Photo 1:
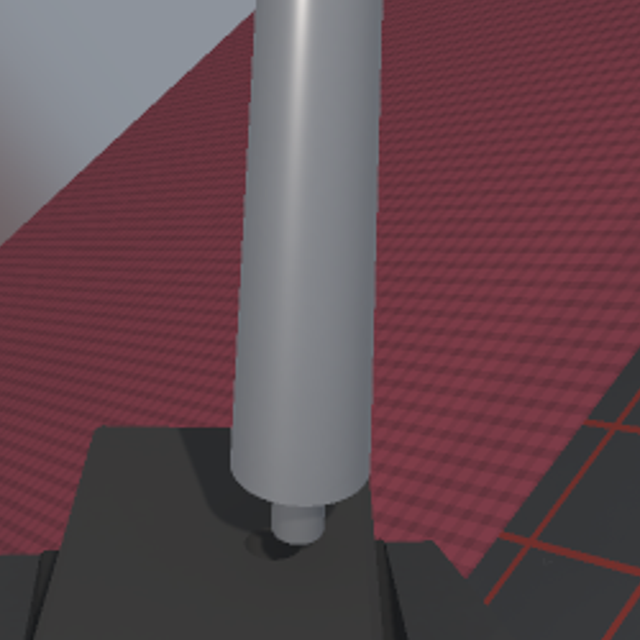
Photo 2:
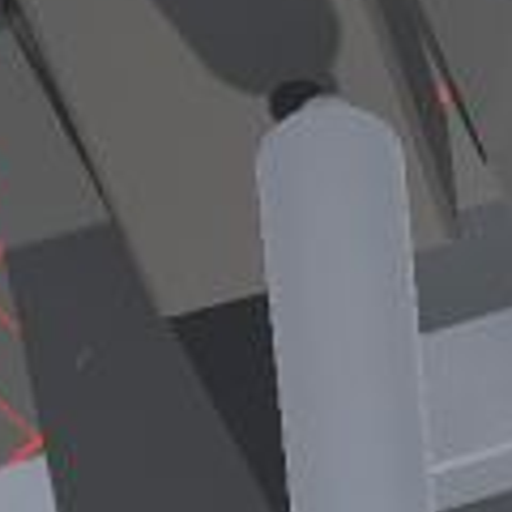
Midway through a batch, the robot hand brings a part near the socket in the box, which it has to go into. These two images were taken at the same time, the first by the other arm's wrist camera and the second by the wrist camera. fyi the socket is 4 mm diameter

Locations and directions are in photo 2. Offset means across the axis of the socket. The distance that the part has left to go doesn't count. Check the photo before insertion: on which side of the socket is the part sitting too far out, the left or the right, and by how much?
The right, 2 mm
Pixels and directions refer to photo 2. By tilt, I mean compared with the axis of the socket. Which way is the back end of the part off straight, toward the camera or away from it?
Away from the camera, by 3°.
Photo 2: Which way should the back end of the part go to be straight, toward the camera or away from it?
Toward the camera, by 3°.
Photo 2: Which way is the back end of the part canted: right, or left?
It's canted right.
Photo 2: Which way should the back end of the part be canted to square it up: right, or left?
It should be canted left.
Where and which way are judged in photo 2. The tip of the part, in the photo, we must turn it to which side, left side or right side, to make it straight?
right
